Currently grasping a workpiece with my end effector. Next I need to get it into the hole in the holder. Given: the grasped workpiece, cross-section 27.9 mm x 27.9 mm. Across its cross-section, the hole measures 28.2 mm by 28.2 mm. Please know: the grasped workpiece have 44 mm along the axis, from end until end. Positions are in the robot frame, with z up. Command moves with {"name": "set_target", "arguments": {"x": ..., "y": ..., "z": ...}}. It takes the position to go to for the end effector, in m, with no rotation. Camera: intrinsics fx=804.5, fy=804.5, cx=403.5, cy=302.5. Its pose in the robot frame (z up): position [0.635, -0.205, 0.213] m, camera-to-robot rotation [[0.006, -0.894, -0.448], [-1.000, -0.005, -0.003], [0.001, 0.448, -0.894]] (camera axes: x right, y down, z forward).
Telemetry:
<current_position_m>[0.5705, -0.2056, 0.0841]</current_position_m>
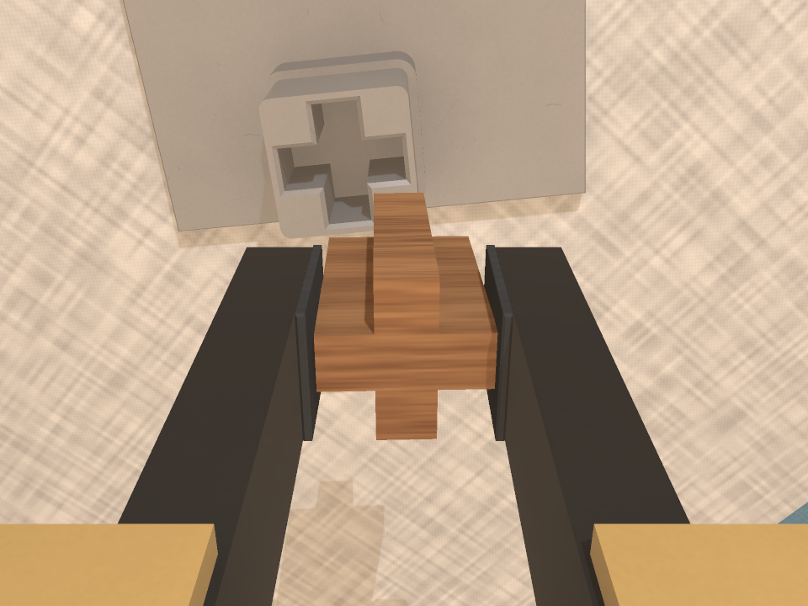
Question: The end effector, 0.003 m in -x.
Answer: {"name": "set_target", "arguments": {"x": 0.5675, "y": -0.2056, "z": 0.0841}}
